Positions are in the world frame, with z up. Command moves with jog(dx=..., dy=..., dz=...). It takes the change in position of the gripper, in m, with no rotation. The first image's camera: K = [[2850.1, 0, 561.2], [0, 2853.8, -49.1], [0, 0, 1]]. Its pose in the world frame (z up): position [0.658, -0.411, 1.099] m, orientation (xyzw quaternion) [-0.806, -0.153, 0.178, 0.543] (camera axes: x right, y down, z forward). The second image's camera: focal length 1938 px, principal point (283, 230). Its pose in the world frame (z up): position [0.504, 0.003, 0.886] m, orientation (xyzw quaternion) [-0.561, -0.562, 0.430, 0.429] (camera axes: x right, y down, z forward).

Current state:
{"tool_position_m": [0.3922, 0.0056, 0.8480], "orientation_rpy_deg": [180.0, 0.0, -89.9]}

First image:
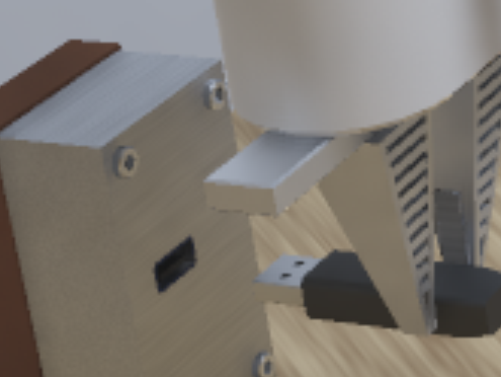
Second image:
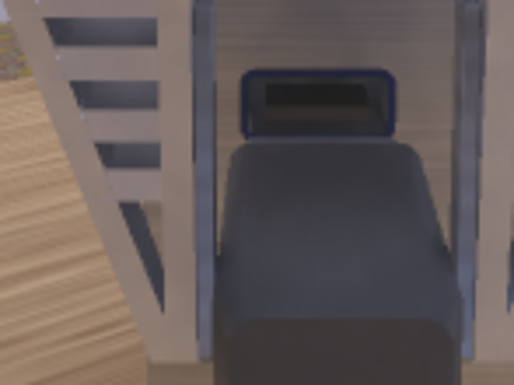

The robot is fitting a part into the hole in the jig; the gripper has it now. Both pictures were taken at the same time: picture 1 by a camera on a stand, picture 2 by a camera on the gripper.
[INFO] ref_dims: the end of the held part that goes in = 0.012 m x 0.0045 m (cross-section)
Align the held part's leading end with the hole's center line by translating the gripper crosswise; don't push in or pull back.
jog(dx=0.0000, dy=0.0000, dz=0.0002)
